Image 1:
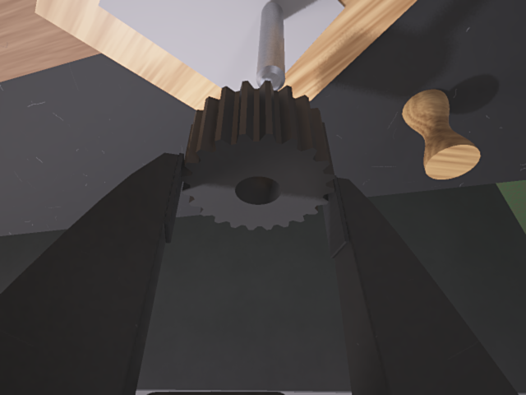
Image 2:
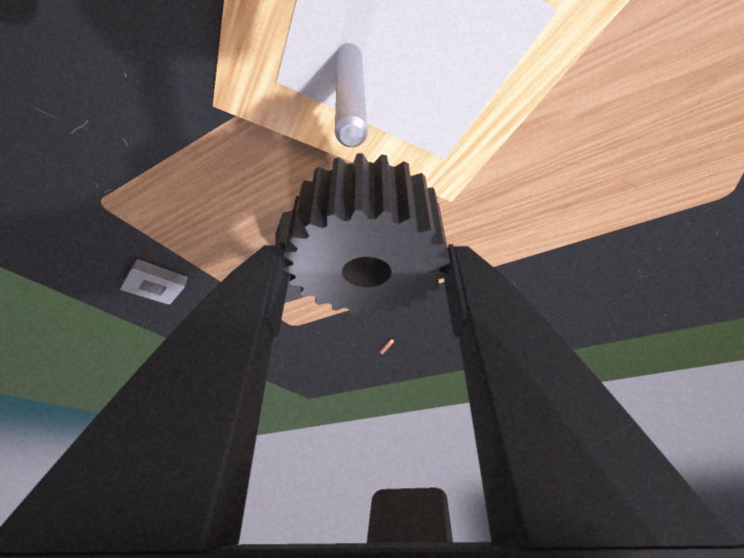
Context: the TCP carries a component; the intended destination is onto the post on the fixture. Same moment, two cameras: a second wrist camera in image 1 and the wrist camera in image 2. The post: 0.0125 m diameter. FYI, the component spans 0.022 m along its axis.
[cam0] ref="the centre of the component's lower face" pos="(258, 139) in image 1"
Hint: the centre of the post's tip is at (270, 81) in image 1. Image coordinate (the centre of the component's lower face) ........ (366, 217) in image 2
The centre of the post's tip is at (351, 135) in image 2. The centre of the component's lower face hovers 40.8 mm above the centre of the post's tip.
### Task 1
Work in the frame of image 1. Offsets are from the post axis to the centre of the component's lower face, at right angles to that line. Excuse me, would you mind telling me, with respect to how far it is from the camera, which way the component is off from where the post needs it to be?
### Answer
Too near the camera
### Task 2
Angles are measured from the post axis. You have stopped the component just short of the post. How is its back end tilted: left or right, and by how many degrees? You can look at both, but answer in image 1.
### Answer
Right, 2°
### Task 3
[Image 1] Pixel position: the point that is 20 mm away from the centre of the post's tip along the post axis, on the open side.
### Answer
(269, 110)
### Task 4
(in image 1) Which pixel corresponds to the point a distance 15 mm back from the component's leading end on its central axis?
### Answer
(258, 174)
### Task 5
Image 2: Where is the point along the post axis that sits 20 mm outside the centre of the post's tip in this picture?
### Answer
(351, 168)
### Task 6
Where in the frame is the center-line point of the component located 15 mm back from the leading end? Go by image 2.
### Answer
(366, 254)
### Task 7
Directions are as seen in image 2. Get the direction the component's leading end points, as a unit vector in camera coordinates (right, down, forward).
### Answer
[-0.01, -0.80, 0.60]
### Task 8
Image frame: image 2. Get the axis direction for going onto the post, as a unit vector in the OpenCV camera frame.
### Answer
[-0.05, -0.81, 0.58]
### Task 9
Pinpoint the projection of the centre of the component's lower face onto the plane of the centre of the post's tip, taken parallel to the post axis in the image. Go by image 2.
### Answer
(362, 141)
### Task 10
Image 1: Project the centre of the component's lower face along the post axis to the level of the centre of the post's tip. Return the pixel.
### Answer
(262, 74)
